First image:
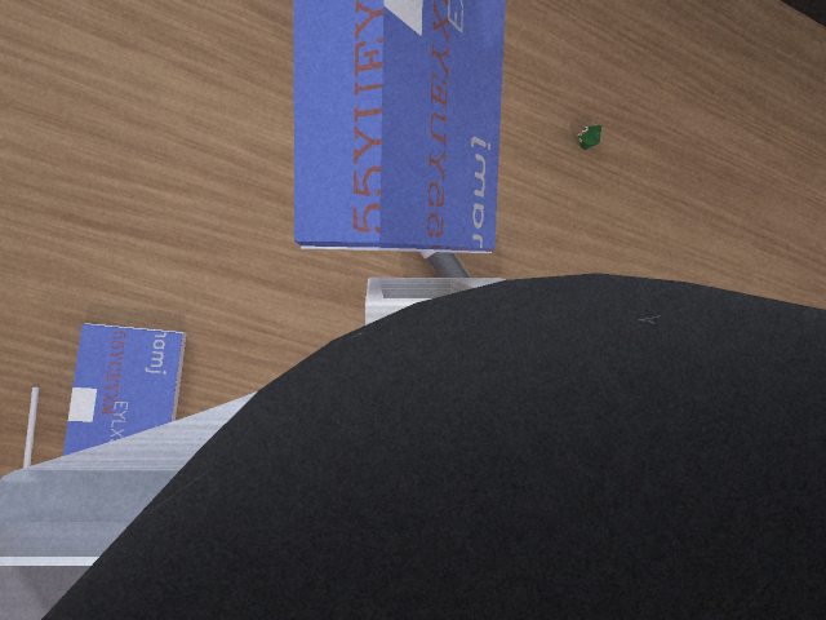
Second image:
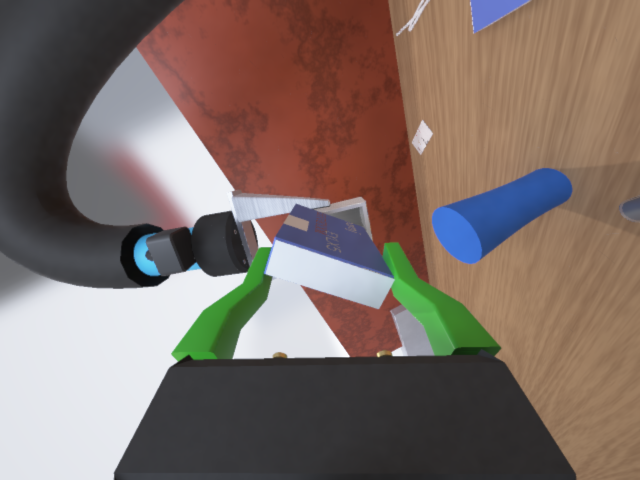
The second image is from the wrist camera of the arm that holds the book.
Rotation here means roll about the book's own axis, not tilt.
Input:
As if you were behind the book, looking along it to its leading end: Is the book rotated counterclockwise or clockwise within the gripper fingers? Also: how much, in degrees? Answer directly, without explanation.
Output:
Clockwise, 22 deg
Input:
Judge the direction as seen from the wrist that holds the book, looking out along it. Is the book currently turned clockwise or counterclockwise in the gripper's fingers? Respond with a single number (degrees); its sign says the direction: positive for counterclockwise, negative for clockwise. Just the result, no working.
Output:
-22
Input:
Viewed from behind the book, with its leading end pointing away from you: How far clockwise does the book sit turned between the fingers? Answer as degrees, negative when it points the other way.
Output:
22
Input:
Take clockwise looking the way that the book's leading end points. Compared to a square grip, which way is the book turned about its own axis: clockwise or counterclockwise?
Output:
Clockwise
